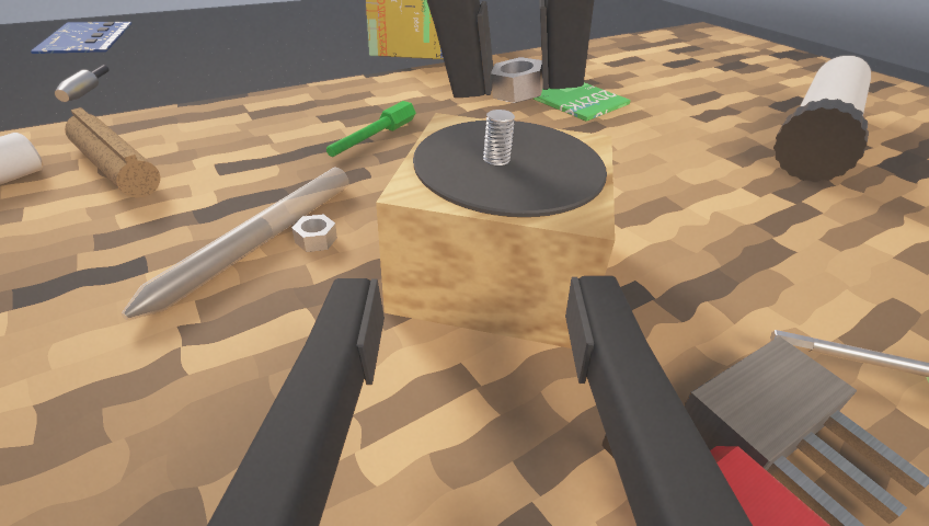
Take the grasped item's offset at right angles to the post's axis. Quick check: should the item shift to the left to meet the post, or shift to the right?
It should shift to the left.

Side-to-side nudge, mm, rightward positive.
-4 mm

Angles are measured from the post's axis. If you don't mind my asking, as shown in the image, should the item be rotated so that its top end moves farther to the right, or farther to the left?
Its top end should move 10.4° farther to the right.

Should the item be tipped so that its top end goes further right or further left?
right

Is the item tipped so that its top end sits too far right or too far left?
left

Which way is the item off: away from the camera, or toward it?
away

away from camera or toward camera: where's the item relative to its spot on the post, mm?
away from camera, 3 mm
